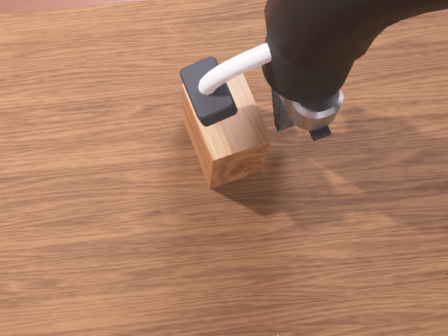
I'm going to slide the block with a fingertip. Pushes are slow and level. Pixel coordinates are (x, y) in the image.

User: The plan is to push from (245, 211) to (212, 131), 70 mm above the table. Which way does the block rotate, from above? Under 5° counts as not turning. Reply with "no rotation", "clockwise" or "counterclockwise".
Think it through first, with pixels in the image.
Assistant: In the image, it goes mostly up.
The center of mass is at (223, 129). Projected to the push's height, it's at (225, 118).
The push's line passes left of the center of mass.
Pushing up, left of the center of mass, turns it clockwise.
Answer: clockwise
